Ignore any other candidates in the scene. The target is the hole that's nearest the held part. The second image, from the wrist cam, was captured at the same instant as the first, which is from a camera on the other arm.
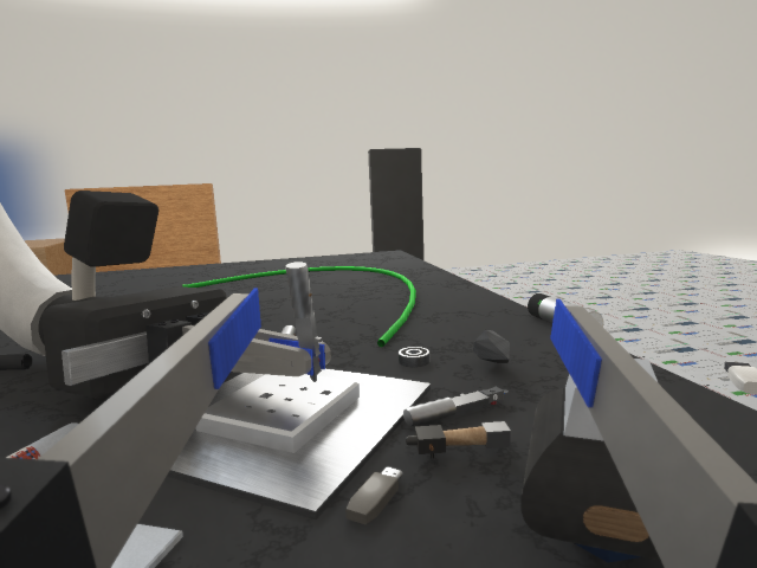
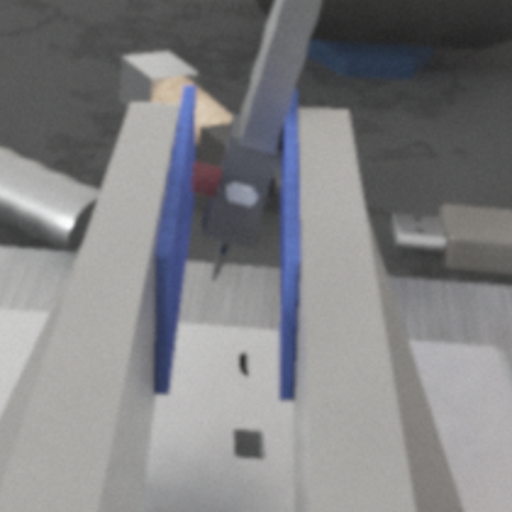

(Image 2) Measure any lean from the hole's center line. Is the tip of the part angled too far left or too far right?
Too far left

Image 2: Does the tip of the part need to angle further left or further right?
Further right

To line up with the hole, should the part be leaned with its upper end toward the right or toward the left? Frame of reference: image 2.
Its upper end should be leaned toward the left.

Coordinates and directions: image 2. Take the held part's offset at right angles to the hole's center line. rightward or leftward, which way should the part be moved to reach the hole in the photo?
rightward

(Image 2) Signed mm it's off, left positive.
4.0 mm

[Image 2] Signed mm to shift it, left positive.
-4.0 mm

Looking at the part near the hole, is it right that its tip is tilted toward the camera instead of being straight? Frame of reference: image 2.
Yes

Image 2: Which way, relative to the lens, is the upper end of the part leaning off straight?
Away from the lens
